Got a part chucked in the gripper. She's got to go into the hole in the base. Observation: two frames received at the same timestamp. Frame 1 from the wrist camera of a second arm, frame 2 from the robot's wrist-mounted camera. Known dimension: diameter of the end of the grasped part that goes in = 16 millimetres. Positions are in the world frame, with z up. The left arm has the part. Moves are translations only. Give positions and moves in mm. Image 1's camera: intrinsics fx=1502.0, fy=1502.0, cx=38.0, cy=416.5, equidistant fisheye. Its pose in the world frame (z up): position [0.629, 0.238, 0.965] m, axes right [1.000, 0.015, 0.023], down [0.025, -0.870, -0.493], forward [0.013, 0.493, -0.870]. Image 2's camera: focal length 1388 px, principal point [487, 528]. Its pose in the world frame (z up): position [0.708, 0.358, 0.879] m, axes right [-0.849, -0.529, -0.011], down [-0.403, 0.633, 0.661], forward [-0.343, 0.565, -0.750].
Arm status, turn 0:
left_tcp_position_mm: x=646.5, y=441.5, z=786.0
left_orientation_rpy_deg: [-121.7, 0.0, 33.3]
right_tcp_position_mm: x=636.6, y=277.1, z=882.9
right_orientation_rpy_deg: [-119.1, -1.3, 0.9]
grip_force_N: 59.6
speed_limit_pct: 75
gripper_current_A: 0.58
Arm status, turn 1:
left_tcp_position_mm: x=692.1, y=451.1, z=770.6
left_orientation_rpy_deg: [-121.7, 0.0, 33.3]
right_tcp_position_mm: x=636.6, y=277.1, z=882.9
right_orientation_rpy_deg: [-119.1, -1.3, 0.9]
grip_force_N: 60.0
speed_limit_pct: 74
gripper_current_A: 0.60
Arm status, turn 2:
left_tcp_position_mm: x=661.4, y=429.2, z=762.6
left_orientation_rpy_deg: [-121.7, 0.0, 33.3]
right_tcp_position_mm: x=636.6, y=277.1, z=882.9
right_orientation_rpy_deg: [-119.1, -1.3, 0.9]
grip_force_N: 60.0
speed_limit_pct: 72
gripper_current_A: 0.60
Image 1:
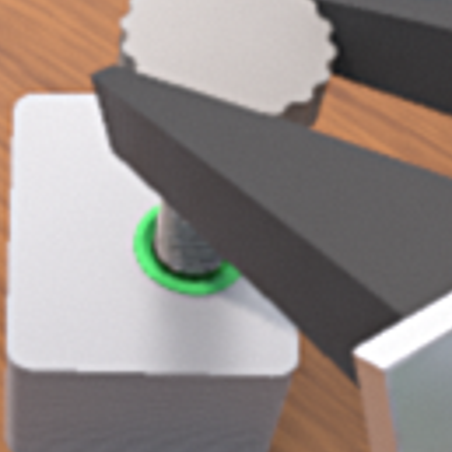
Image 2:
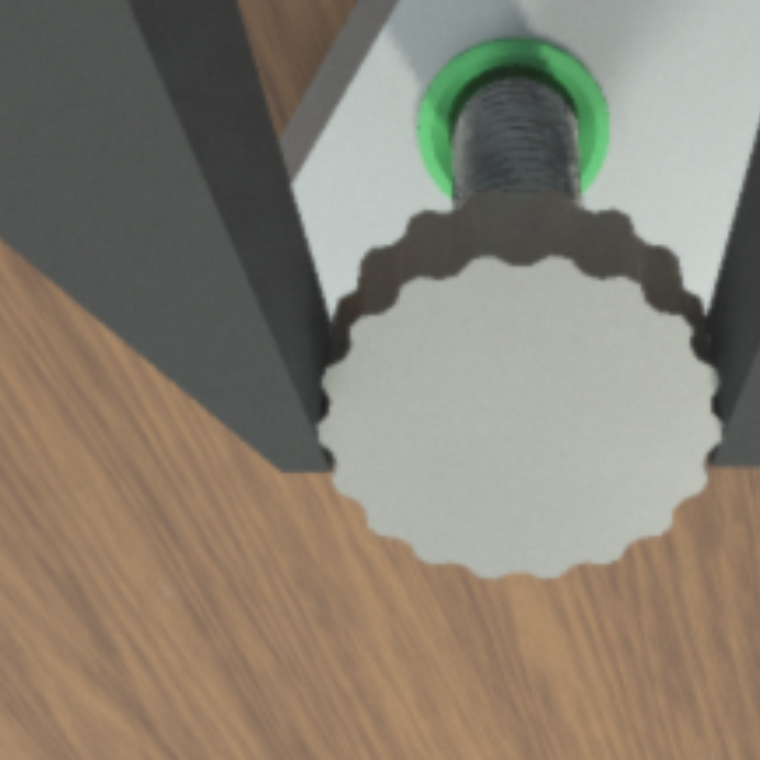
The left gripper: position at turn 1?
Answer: x=692.1, y=451.1, z=770.6
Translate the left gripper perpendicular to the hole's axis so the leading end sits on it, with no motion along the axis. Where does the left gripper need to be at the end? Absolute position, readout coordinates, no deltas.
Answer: x=661.6, y=429.5, z=762.6
